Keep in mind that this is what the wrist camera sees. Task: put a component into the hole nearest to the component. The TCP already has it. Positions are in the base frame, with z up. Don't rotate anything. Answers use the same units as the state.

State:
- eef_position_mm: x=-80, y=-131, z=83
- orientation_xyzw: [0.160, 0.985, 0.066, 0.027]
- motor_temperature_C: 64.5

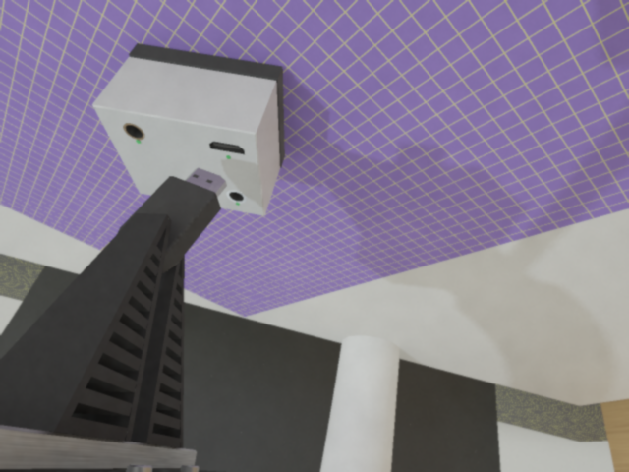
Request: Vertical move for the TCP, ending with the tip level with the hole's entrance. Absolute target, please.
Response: x=-80, y=-131, z=69
